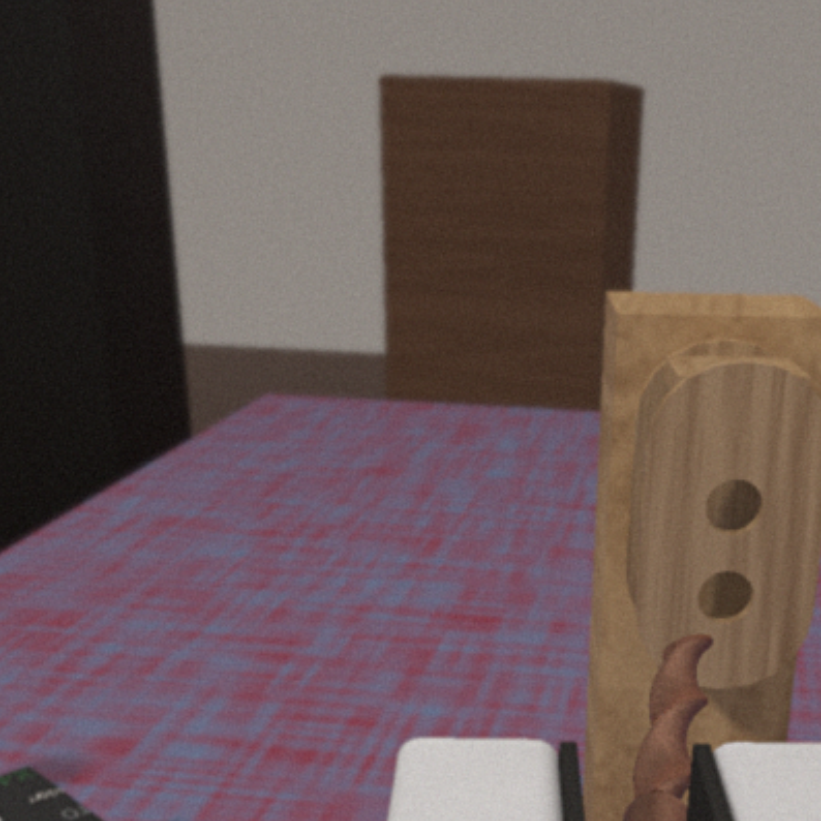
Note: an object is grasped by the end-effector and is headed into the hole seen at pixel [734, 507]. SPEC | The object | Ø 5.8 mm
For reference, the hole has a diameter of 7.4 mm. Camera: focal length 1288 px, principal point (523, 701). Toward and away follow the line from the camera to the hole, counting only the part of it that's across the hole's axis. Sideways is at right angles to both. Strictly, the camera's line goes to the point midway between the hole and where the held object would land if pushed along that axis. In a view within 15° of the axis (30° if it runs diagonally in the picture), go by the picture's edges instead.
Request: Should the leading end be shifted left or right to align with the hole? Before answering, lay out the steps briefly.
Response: Leading end at (687, 647), hole at (734, 507)
Gap along the axis ≈ 33.4 mm
Pushed straight in, it lands at (654, 549)
Its miss has a component of 89.7 px left
Scale that way ≈ 7.86 px/mm
Offset = 89.7 / 7.86 = 11.4 mm
=> right
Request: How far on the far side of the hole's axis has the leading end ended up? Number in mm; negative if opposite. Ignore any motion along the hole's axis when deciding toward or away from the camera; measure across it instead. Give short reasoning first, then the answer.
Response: Leading end at (687, 647), hole at (734, 507)
Gap along the axis ≈ 33.4 mm
Pushed straight in, it lands at (654, 549)
Its miss has a component of 5.2 px away from the camera
Scale that way ≈ 7.34 px/mm
Offset = 5.2 / 7.34 = 0.7 mm
=> +0.7
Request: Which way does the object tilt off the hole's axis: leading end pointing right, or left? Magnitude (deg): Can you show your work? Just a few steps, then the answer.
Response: Leading end at (687, 647)
30 mm back along its center line: (663, 789)
If it were straight, that would be at (732, 782)
The difference has a component of 65.4 px left
At about 11.69 px/mm, that's 65.4 / 11.69 = 5.6 mm
Its back end leans asin(5.6 / 30) = 11° that way, so its leading end points right
=> right, 11°
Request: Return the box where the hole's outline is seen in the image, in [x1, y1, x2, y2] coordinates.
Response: [705, 479, 763, 535]
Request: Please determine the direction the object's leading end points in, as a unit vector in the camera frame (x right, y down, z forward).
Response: [0.18, -0.44, 0.88]
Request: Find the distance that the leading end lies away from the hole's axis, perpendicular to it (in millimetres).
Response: 11.4 mm
